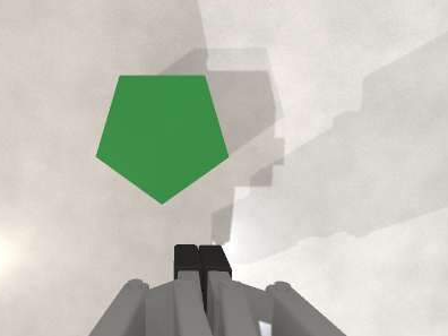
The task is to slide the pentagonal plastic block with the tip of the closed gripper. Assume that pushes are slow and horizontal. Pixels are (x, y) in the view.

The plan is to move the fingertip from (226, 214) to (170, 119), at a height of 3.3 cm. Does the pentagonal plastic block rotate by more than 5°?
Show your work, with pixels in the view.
In the view, it goes mostly up.
The center of mass is at (163, 136).
The push's line passes right of the center of mass.
Pushing up, right of the center of mass, turns it counterclockwise.
Answer: Yes.
